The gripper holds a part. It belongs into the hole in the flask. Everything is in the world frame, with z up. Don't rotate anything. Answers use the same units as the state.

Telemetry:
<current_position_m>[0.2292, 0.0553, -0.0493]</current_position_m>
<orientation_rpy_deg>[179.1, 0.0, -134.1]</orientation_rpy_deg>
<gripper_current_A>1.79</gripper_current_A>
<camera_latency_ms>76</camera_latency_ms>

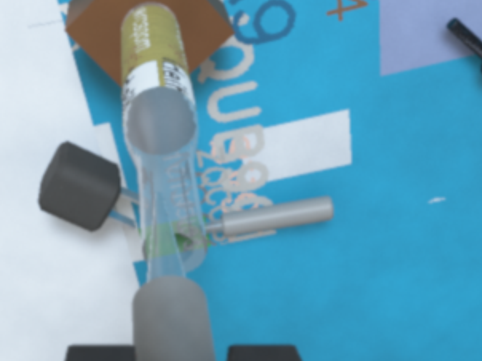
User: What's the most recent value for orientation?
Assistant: [179.1, 0.0, -134.1]
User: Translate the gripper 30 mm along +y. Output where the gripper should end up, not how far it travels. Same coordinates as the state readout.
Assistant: [0.2292, 0.0853, -0.0493]
